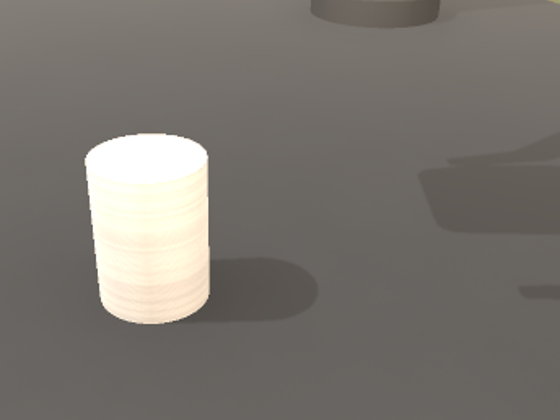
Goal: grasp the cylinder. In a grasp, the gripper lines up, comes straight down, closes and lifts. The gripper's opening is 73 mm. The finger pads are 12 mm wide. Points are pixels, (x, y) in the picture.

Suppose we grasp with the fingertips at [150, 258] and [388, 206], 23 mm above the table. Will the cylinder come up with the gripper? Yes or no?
No
